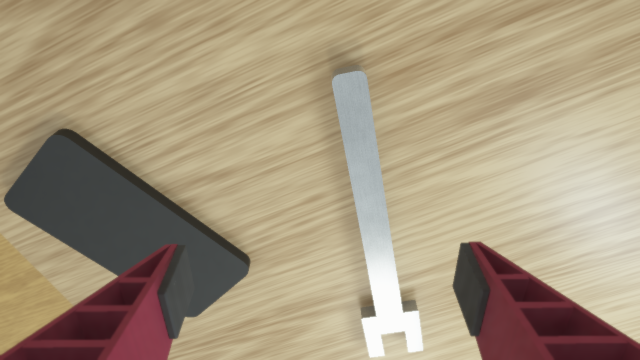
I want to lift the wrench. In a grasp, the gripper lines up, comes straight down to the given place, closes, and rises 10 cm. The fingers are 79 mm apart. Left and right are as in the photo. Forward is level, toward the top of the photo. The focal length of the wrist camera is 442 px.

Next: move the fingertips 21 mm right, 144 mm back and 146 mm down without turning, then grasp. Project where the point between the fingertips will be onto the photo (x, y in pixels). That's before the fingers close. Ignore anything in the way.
(349, 282)

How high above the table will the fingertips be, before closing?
6 mm

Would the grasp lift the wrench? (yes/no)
yes

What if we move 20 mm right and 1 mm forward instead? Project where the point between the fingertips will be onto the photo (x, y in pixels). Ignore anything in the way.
(390, 262)

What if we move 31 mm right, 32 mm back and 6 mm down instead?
(411, 324)
